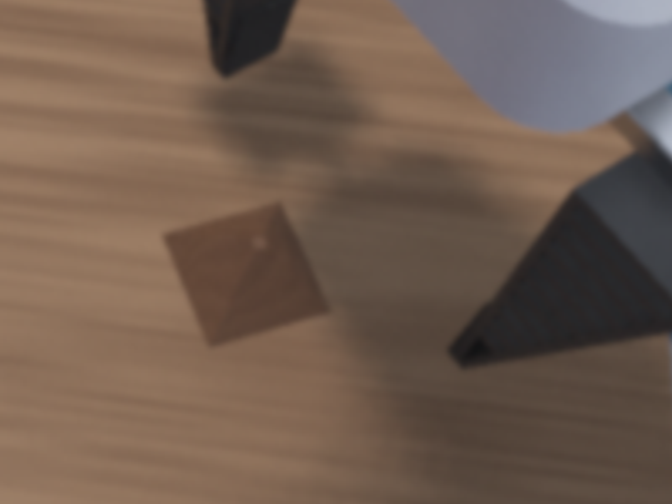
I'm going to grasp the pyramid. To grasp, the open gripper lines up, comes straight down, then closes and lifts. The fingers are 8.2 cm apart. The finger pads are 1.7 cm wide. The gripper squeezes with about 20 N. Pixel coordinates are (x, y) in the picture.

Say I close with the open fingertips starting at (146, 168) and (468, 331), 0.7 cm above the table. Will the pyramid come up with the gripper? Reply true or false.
false
